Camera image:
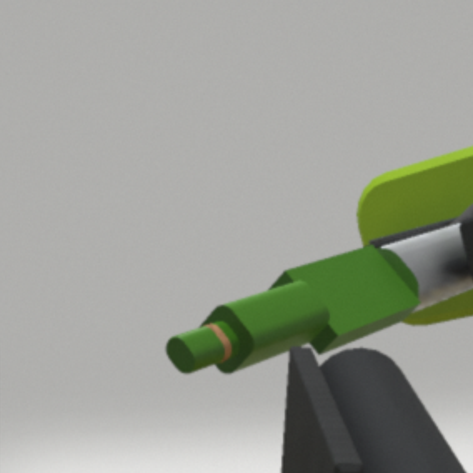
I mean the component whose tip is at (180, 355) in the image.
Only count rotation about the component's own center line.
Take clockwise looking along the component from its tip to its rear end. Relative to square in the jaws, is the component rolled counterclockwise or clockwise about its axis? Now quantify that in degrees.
Counterclockwise, 28.7 degrees

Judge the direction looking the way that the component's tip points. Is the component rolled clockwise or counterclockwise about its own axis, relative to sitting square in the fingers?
Clockwise

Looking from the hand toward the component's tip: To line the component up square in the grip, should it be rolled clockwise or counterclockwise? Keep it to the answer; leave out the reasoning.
Counterclockwise
